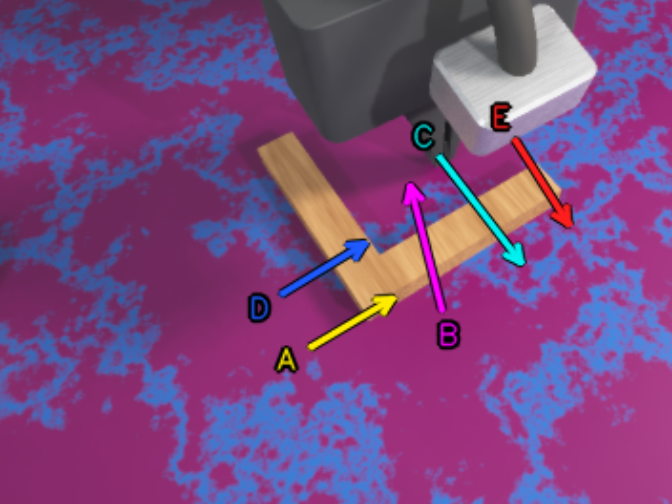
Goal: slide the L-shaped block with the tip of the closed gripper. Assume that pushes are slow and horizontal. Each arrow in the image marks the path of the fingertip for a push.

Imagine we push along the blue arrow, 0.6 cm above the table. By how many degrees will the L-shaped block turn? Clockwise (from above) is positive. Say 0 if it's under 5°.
0
